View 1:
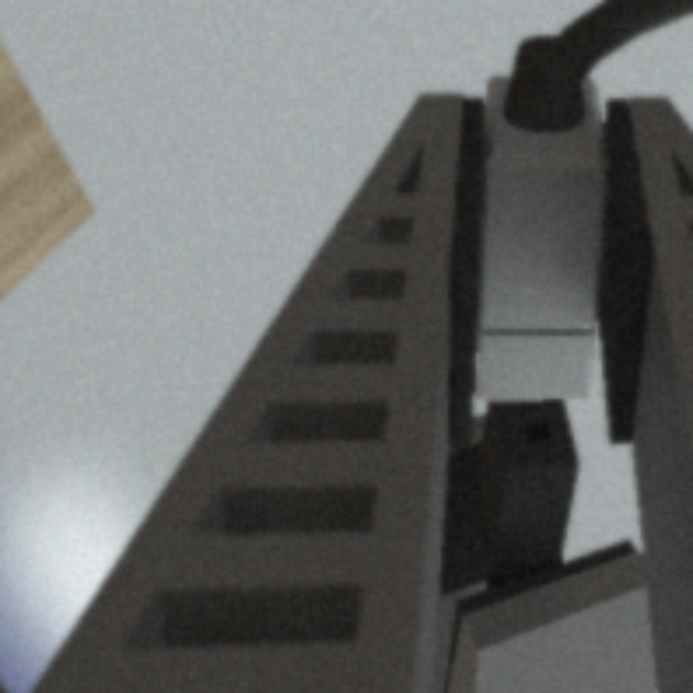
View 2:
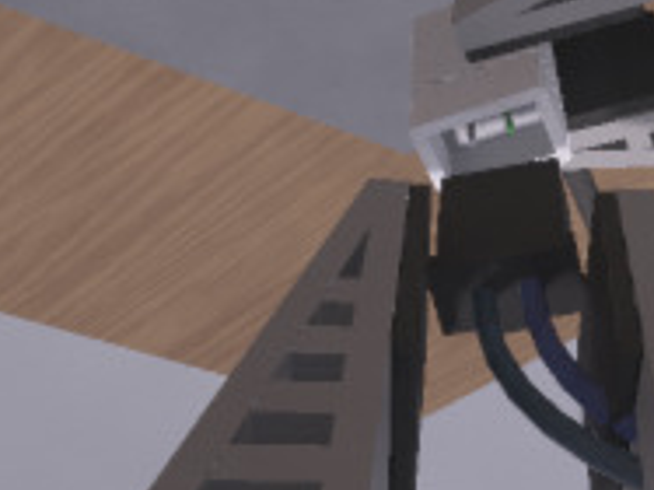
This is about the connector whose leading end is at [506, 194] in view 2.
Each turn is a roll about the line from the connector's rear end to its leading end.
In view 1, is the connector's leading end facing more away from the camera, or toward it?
toward
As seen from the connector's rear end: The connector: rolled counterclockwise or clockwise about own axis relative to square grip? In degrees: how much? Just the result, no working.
15° counterclockwise
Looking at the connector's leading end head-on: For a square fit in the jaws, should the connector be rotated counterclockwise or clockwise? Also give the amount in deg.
15° counterclockwise
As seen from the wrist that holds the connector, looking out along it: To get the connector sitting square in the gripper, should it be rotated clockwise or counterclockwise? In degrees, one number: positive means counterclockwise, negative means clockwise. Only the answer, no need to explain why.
-15
